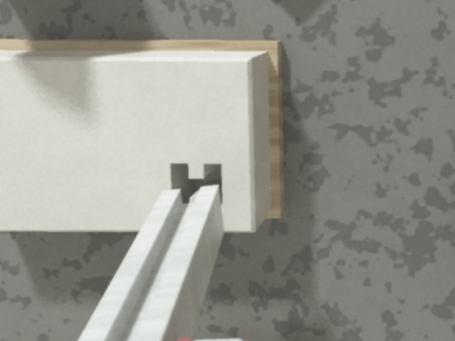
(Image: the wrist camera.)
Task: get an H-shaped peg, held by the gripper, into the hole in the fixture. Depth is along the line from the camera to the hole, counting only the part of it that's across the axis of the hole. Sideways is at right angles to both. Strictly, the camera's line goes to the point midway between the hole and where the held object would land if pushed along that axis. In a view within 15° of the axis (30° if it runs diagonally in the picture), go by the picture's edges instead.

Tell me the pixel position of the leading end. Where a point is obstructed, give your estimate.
x=193, y=211

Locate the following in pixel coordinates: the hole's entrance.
x=196, y=188

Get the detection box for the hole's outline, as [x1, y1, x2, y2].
[170, 163, 222, 213]

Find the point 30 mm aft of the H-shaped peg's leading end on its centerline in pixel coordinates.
x=150, y=314

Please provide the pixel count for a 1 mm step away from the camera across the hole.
4.1

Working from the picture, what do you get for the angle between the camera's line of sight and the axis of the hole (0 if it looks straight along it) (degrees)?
31 degrees

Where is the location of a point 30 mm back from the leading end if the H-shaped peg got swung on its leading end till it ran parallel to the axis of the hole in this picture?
x=112, y=291

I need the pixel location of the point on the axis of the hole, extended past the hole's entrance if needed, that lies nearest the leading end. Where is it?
x=177, y=205

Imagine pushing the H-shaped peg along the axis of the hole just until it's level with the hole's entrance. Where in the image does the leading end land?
x=211, y=194

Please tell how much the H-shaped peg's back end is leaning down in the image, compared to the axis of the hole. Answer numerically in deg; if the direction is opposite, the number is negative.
14

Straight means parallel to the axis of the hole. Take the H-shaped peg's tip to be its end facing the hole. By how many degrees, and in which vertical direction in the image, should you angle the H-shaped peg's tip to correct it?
14° down

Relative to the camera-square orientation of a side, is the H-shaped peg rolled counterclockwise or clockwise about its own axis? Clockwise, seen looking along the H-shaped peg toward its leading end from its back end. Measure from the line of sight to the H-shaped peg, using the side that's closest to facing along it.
counterclockwise

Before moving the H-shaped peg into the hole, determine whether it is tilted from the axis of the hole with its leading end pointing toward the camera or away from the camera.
away

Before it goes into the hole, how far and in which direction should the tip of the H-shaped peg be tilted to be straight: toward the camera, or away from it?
2° toward the camera

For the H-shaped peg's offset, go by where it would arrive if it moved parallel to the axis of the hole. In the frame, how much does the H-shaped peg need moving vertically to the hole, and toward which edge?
3 mm, toward the top edge

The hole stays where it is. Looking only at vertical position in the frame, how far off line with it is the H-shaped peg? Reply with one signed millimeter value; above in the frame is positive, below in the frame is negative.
-3 mm

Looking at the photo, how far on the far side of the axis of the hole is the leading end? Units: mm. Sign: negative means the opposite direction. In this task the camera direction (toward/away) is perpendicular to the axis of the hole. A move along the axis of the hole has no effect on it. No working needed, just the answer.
-2

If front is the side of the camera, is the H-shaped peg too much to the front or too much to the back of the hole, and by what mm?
Too much to the front, 2 mm.
